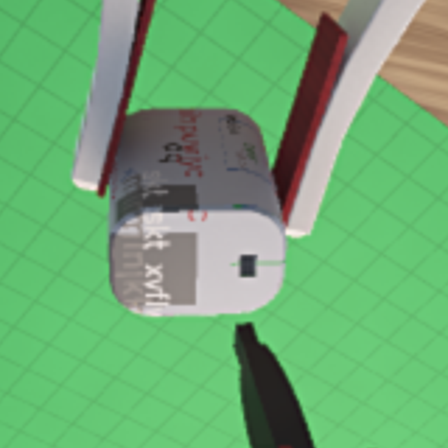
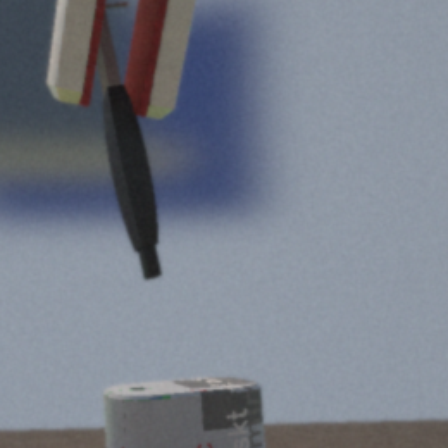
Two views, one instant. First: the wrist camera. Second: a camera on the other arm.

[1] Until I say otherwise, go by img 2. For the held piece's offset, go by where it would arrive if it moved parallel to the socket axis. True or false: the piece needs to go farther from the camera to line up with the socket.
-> True
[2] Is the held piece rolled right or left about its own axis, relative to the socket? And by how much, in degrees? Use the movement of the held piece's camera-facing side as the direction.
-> Unclear from this view: probably between 20° left and 10° right. I'd look again from closer, or from another side.
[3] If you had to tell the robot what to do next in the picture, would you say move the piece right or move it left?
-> I'd say move it left.
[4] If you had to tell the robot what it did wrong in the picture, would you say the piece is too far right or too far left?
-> I'd say it's too far right.
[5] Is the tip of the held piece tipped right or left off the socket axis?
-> Right
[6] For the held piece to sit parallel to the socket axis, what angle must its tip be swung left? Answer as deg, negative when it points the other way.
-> +9
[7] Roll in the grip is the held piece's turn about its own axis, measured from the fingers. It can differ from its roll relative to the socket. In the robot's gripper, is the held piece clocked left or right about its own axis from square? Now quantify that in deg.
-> Can't tell exactly from this view: somewhere between 16° left and 13° right. I'd look again from closer, or from another side.
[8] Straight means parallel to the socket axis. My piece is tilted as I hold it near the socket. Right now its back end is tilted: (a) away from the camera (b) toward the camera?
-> a
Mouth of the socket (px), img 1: (248, 265)
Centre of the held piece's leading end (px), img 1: (242, 333)
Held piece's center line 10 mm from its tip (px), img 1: (261, 389)
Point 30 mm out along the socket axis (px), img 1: (273, 411)
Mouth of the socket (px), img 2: (138, 388)
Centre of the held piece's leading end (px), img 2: (153, 277)
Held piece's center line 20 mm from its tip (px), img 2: (128, 163)
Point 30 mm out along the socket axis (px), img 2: (128, 215)
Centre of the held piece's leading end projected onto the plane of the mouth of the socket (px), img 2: (159, 389)
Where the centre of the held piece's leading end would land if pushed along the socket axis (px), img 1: (229, 249)
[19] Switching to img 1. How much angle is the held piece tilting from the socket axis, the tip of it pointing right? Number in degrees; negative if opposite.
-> -7
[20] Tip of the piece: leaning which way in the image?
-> Left
